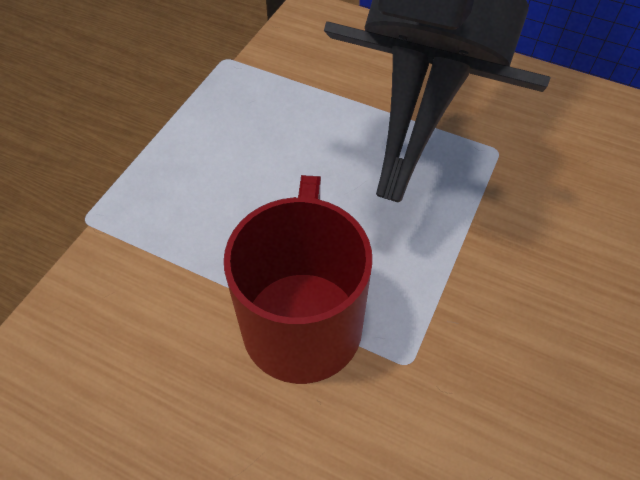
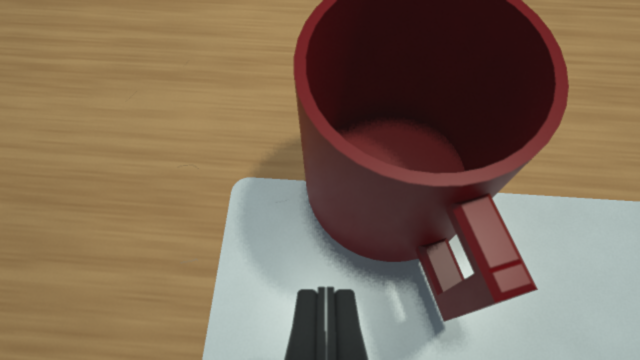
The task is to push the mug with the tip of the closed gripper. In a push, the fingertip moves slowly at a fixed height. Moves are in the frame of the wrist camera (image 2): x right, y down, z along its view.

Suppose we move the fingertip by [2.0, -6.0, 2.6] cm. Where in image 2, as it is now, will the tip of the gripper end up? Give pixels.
[385, 100]

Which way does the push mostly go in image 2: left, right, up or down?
up

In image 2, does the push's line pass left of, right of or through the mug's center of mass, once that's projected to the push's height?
Left of it

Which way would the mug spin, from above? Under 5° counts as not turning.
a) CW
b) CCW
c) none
a
